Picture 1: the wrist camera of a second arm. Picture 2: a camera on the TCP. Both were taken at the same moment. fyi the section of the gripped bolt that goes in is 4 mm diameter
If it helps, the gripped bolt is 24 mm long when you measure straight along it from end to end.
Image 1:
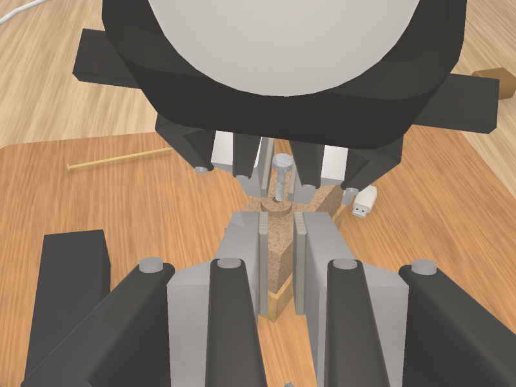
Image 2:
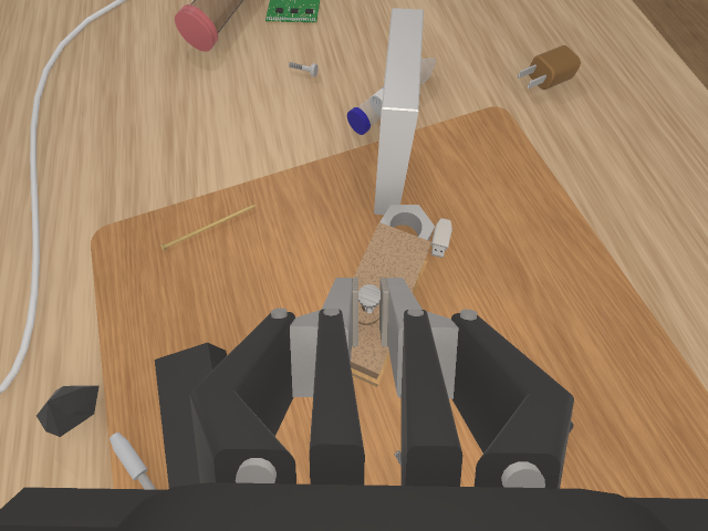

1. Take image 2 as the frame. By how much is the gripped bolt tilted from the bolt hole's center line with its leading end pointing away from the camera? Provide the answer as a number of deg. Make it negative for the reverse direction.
1
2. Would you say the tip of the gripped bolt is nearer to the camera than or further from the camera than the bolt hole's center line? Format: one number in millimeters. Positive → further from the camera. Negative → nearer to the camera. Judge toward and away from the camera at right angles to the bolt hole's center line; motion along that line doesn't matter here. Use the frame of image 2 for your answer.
-1
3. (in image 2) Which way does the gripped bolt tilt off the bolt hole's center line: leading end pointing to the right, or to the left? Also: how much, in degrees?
1° right
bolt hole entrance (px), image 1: [276, 199]
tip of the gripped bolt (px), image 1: [279, 198]
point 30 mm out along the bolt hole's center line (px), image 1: [282, 150]
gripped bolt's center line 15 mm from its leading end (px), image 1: [281, 175]
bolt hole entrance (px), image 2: [366, 307]
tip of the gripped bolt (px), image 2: [369, 309]
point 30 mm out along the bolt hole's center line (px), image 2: [367, 287]
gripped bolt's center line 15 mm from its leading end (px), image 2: [369, 301]
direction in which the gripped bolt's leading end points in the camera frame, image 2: [0.04, 0.36, 0.93]
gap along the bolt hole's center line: 2 mm
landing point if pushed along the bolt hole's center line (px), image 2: [369, 310]
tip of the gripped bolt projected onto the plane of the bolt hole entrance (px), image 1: [279, 202]
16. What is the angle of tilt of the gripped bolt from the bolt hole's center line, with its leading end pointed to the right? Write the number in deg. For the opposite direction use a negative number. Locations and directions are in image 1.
2
